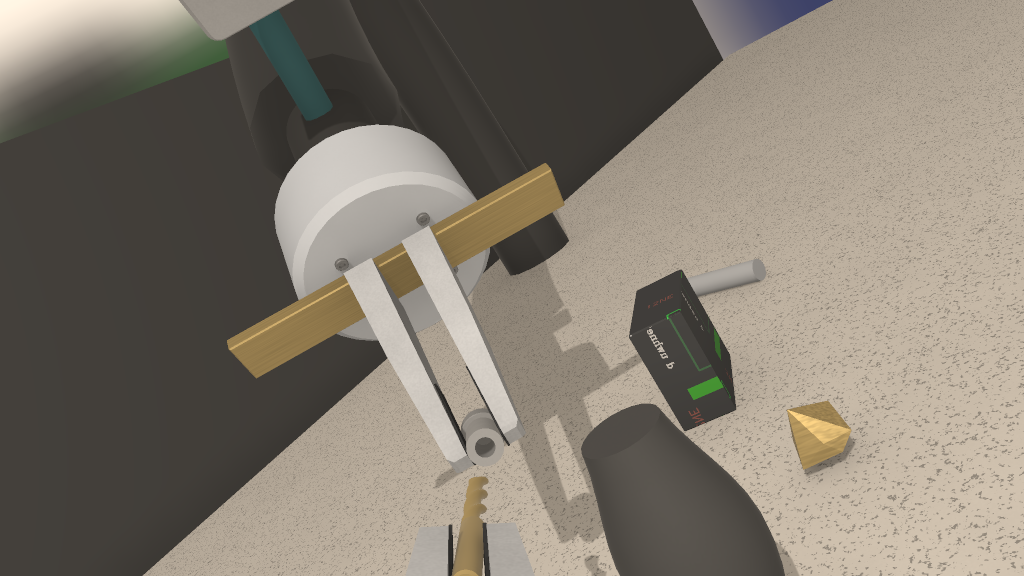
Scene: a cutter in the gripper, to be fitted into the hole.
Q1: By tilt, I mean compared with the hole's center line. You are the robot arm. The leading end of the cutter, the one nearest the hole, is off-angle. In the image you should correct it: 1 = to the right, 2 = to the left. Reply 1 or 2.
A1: 2
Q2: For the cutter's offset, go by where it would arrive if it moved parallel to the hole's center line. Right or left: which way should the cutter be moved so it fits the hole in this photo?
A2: right
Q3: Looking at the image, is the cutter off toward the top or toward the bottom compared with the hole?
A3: It's off toward the bottom of the image.
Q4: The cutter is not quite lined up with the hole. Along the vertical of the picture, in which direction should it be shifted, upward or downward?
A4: Upward
